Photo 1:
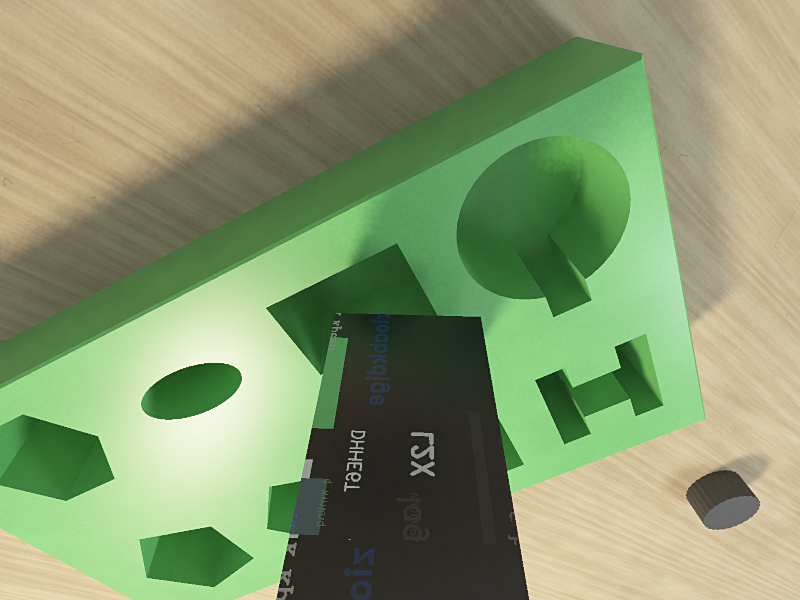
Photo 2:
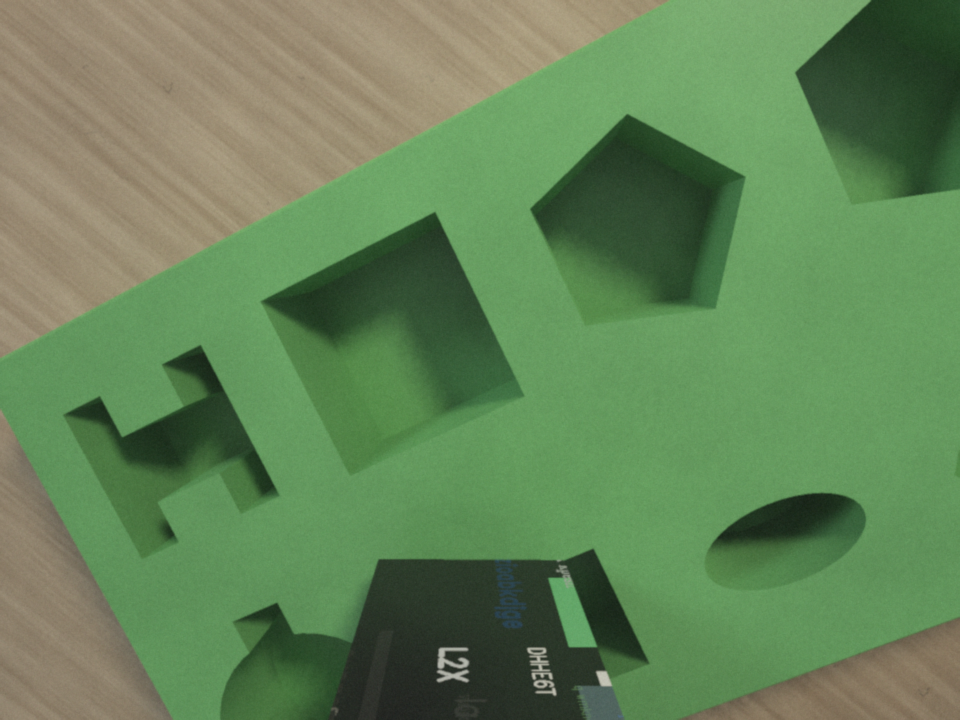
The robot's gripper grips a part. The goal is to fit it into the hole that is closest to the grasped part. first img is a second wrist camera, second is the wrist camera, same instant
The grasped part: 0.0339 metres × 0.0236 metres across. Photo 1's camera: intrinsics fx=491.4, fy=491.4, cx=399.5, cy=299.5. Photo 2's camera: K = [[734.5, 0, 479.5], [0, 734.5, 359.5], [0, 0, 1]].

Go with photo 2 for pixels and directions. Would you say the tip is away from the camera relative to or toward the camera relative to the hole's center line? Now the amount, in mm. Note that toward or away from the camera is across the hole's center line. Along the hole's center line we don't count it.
5.4 mm toward
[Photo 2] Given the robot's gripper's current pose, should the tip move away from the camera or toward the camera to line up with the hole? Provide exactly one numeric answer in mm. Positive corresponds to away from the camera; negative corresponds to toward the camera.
5.4
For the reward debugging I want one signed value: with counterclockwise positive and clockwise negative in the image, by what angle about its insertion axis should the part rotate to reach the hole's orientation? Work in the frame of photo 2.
27°
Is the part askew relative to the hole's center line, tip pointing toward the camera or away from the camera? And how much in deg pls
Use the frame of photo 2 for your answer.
4° away
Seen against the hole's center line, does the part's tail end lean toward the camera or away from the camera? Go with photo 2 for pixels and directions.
toward
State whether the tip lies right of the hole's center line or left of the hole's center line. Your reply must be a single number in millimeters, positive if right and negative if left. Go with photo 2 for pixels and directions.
-12.9
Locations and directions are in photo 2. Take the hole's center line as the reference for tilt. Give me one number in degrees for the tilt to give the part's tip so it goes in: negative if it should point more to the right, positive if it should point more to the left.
-7°
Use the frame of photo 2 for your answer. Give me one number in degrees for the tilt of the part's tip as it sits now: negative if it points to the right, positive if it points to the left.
+7°
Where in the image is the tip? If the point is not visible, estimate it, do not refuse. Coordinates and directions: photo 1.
x=406, y=350
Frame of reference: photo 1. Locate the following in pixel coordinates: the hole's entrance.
x=355, y=314
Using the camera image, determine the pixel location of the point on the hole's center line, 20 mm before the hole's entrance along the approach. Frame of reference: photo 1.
x=358, y=367
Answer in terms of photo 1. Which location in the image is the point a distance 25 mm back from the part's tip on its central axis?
x=405, y=432
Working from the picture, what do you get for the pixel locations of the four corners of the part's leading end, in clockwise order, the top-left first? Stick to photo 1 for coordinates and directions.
x=338, y=313, x=477, y=317, x=468, y=383, x=343, y=380
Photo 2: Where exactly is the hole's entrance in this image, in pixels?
x=536, y=640
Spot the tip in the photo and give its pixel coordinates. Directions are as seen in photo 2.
x=470, y=620
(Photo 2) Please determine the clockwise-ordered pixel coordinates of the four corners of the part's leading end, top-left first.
x=382, y=561, x=559, y=561, x=557, y=677, x=382, y=677
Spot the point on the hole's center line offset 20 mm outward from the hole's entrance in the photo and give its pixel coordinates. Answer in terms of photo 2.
x=533, y=702
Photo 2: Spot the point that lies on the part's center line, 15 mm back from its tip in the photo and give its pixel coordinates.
x=471, y=660
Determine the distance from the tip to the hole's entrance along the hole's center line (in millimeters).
6.8
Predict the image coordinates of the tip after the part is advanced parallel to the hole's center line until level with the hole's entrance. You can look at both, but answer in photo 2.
x=474, y=602
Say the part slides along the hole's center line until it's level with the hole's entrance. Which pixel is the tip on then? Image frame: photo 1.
x=403, y=333
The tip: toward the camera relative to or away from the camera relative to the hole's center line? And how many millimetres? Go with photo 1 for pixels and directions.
8.0 mm away
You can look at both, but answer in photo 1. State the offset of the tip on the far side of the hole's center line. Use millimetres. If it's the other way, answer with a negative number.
8.0
